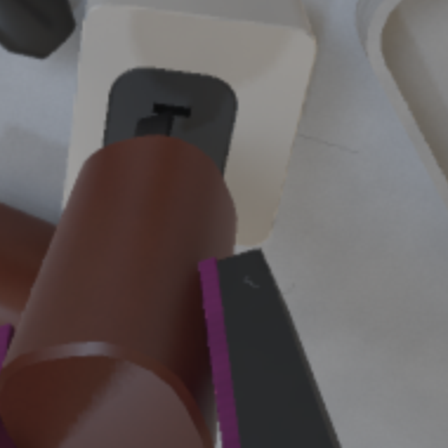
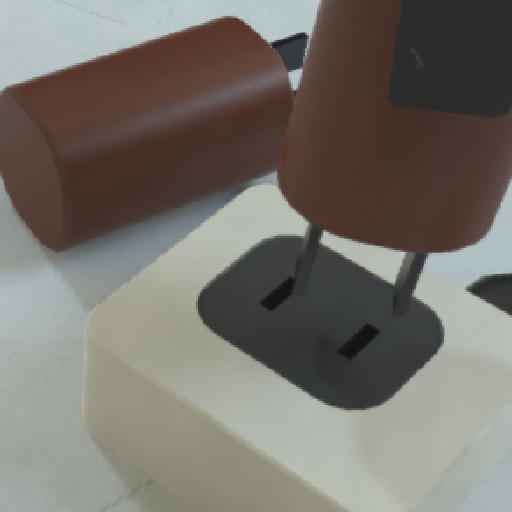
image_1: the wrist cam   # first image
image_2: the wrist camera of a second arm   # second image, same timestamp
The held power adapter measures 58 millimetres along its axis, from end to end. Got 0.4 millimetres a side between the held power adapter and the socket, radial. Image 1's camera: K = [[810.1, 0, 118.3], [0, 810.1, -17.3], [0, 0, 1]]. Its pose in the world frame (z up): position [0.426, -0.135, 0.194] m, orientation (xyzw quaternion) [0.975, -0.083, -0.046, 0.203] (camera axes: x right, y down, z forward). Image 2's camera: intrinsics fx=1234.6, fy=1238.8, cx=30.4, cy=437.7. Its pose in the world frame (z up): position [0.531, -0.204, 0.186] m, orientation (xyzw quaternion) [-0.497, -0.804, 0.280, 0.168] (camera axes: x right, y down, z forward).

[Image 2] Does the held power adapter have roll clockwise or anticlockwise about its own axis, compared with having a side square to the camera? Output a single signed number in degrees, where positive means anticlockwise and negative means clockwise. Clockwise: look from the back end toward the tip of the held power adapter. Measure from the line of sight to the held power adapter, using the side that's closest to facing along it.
7
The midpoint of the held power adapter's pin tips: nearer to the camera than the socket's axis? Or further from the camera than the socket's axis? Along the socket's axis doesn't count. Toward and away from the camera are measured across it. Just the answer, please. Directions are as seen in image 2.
nearer
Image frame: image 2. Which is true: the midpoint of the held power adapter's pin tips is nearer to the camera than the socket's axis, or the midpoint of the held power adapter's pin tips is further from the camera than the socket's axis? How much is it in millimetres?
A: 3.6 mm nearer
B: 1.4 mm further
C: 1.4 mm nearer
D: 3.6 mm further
C
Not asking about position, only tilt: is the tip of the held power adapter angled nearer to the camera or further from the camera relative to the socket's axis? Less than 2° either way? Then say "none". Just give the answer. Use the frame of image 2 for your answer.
nearer
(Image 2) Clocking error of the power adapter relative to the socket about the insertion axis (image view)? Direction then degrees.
CCW 30 deg
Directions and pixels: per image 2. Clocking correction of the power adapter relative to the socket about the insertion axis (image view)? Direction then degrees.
CW 30 deg
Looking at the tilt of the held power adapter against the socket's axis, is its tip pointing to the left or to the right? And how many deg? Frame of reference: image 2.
3° left
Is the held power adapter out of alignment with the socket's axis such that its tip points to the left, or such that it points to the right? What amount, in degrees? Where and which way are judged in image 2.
3° left
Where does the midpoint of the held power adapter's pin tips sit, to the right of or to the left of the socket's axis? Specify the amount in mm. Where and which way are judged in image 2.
2.8 mm right
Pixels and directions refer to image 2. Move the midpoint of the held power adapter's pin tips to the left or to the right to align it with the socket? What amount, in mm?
2.8 mm left
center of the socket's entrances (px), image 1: [167, 138]
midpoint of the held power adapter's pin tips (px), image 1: [169, 146]
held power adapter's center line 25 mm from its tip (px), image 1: [147, 241]
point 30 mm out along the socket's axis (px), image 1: [166, 251]
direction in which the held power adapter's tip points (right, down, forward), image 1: [0.19, -0.39, 0.90]
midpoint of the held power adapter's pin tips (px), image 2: [348, 292]
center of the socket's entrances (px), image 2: [319, 317]
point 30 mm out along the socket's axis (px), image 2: [365, 134]
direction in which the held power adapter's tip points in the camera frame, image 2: [-0.08, 0.69, 0.72]
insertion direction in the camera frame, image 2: [0.01, 0.62, 0.79]
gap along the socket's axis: 6.9 mm
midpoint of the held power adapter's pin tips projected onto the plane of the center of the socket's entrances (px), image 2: [338, 329]
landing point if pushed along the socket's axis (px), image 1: [169, 125]
